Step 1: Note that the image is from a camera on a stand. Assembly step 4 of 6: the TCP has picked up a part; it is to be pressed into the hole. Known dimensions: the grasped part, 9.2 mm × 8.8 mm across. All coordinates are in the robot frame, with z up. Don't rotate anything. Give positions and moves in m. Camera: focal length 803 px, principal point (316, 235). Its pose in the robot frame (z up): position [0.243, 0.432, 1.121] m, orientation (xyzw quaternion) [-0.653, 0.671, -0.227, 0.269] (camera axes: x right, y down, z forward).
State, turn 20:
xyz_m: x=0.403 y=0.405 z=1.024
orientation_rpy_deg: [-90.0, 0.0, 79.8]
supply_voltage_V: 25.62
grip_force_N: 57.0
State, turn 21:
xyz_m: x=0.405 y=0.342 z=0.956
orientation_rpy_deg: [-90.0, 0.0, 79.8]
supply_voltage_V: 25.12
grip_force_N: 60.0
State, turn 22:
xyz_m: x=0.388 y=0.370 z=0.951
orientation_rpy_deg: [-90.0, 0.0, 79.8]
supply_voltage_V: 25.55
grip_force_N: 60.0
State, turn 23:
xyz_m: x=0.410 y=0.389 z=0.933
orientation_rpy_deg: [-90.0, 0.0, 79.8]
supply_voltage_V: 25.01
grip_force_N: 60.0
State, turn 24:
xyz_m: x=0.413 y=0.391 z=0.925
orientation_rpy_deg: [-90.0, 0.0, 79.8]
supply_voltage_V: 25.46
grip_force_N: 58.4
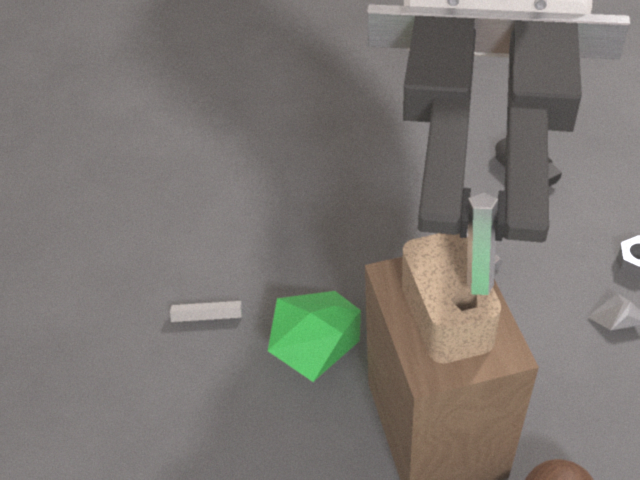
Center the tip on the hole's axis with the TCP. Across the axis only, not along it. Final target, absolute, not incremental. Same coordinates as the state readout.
x=0.412 y=0.396 z=0.925

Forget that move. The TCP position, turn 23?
x=0.410 y=0.389 z=0.933
